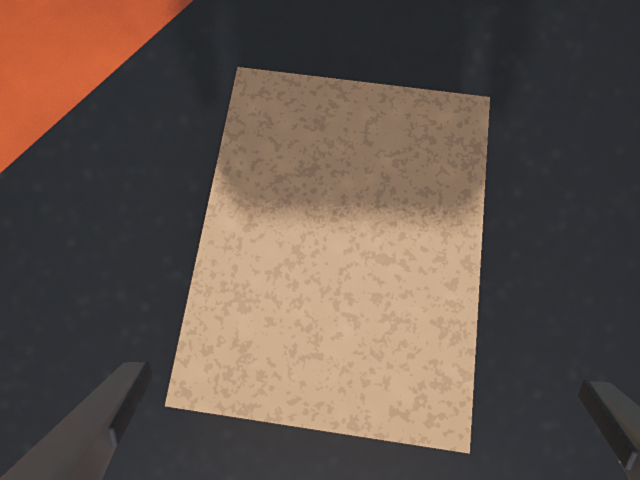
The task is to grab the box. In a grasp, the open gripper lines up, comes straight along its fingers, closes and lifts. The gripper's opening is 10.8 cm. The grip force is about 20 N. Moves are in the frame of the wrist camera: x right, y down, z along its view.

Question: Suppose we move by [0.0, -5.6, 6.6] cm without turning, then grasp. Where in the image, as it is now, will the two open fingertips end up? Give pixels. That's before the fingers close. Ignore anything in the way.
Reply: [213, 181] and [485, 190]

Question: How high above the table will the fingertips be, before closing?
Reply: 1.0 cm

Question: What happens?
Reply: It's held firmly, and lifts cleanly.

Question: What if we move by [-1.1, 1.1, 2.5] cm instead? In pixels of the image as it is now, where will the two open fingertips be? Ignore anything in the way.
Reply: [146, 380] and [496, 395]

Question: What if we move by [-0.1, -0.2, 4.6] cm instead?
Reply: [195, 327] and [502, 339]
